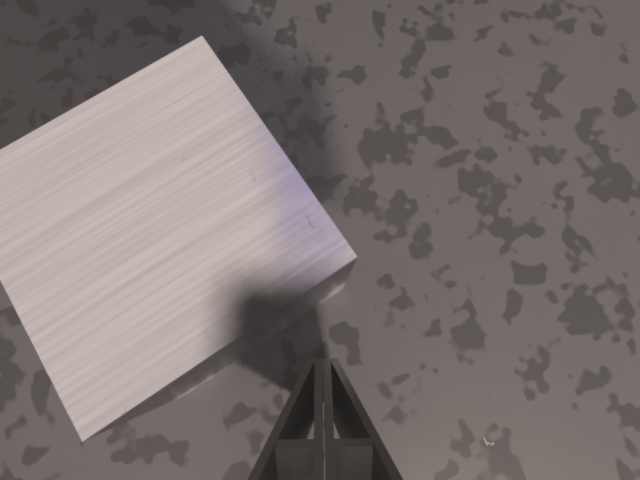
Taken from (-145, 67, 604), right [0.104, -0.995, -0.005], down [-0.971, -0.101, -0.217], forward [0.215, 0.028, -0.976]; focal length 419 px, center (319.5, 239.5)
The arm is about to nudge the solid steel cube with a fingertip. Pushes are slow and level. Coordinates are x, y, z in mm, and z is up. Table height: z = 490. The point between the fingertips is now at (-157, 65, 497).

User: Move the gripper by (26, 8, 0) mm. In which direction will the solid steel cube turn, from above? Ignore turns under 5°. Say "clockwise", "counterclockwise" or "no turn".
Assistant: counterclockwise
